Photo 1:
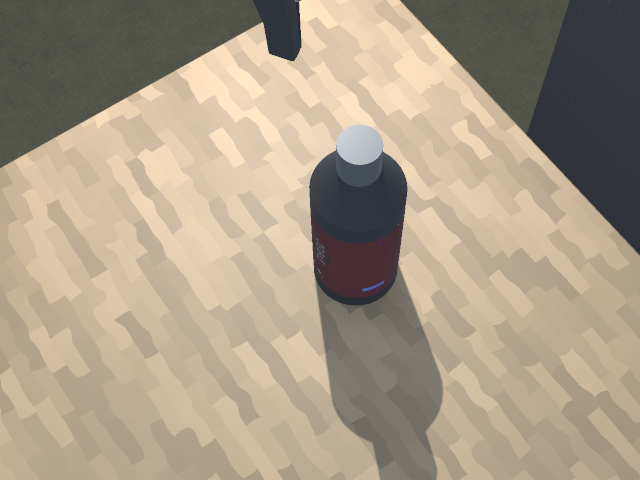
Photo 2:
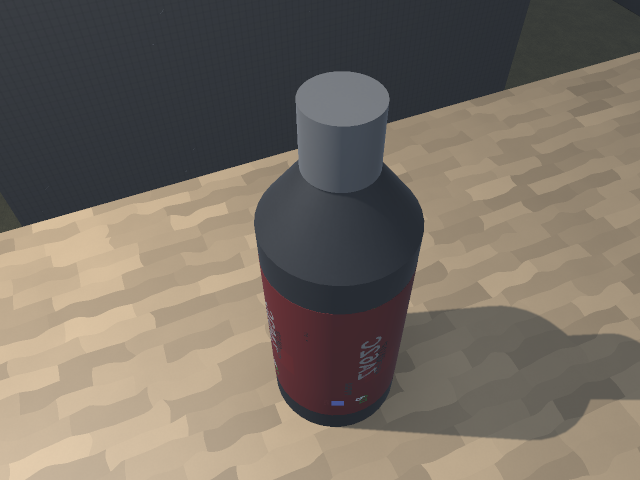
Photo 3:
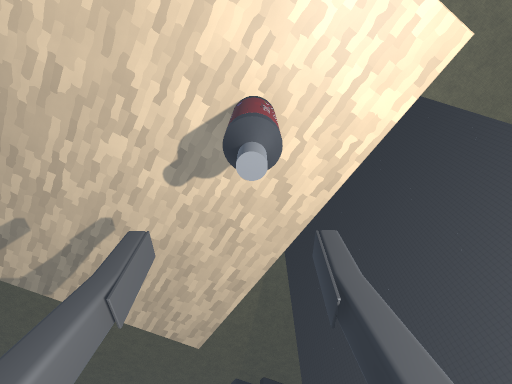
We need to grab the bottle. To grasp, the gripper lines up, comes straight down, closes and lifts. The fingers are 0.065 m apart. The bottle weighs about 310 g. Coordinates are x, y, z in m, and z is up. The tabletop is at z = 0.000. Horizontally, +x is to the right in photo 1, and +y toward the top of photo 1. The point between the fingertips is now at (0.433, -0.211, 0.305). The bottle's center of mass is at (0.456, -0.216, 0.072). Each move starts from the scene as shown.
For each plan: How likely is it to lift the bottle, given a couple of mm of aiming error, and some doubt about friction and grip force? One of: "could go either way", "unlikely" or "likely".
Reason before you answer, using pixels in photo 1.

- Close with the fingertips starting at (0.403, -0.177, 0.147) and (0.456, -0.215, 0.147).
Open fingertips: (274, 116) and (358, 166)
Their height above the table: 0.147 m
Way in: a finger hits the bottle at (353, 151).
Answer: unlikely

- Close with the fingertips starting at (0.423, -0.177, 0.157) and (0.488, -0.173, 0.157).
Open fingertips: (305, 107) and (408, 100)
Their height above the table: 0.157 m
Way in: clear.
Between the pads: nothing. They close 0.020 m to the side of it.
Answer: unlikely

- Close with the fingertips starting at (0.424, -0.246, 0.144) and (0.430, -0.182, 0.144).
Open fingertips: (306, 214) and (316, 124)
Their height above the table: 0.144 m
Way in: clear.
Between the pads: nothing. They close 0.008 m to the side of it.
Answer: unlikely
